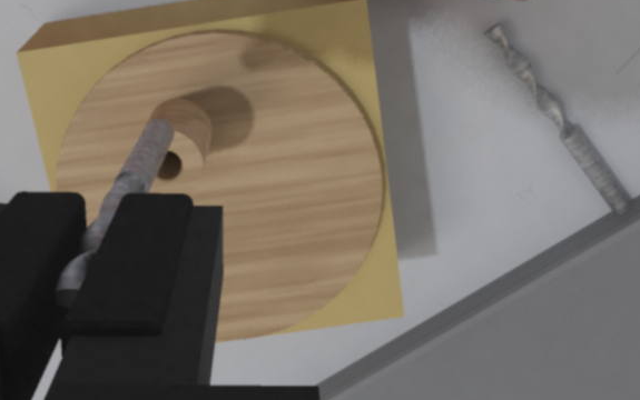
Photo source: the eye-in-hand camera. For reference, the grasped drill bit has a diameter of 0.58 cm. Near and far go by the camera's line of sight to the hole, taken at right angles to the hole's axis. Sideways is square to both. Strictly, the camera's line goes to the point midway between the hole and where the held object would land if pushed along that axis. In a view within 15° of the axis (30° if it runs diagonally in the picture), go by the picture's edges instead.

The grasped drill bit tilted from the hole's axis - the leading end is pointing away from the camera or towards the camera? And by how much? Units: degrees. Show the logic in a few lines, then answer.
If it were straight, the grasped drill bit would be seen about 17° from end-on
It's seen about 18° from end-on
Its tail end leans 18 - 17 = 1° away from the camera, so its leading end points towards the camera
Final answer: 1° towards

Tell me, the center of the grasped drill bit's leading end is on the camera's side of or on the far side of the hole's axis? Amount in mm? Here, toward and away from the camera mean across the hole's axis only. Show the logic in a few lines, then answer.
Leading end at (159, 132), hole at (166, 165)
Gap along the axis ≈ 17.7 mm
Pushed straight in, it lands at (169, 110)
Its miss has a component of 52.3 px towards the camera
Scale that way ≈ 4.42 px/mm
Offset = 52.3 / 4.42 = 11.8 mm
Final answer: 11.8 mm to the camera's side

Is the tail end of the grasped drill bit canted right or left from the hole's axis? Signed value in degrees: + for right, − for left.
-1

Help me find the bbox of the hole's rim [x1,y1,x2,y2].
[151, 150, 181, 180]

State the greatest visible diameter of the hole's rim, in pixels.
31

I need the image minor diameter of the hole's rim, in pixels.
29

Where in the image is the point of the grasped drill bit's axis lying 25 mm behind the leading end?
(138, 173)

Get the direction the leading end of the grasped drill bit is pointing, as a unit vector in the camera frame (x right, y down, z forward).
[0.02, -0.34, 0.94]

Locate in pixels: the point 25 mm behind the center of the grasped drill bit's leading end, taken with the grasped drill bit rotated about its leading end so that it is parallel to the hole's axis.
(142, 171)
